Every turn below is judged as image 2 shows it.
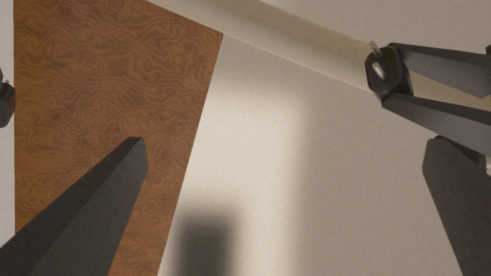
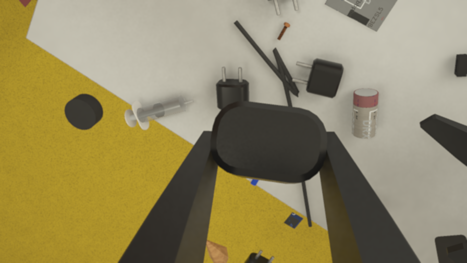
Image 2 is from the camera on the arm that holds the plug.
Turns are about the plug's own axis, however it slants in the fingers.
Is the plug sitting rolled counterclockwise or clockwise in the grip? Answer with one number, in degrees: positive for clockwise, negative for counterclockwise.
7.2
